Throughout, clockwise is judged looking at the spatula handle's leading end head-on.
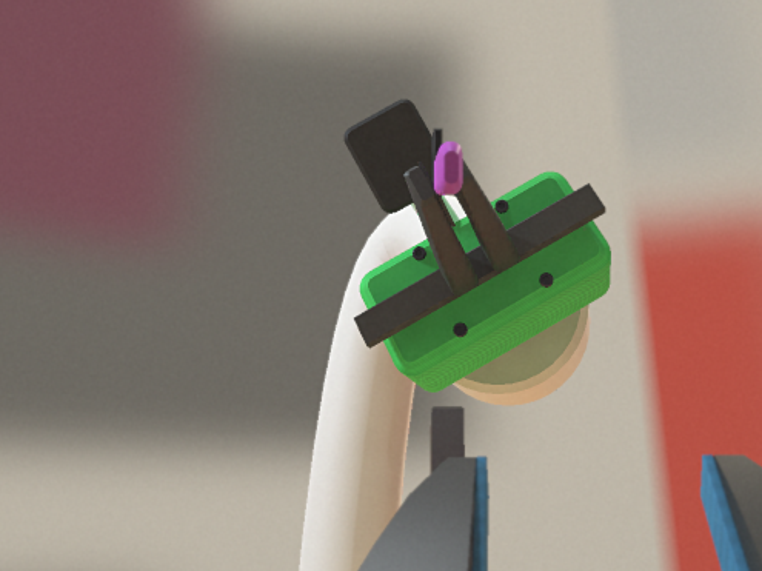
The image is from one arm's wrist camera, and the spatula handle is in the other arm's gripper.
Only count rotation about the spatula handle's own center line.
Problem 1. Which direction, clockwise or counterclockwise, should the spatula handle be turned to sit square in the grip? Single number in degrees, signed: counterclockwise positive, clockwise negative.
+30

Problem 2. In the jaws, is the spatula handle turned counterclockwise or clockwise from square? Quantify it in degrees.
Clockwise, 30 degrees
